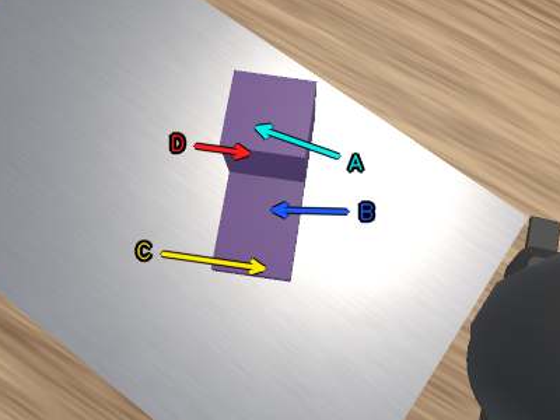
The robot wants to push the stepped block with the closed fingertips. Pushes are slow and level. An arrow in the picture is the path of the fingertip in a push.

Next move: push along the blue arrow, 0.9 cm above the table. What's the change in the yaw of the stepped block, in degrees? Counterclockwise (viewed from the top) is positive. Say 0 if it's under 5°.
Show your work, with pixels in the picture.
The push goes from (346, 211) to (274, 209).
In the picture, it goes mostly left.
The center of mass is at (269, 149). Projected to the push's height, it's at (270, 158).
The push's line passes below the center of mass.
Pushing left, below the center of mass, turns it clockwise.
Answer: -32
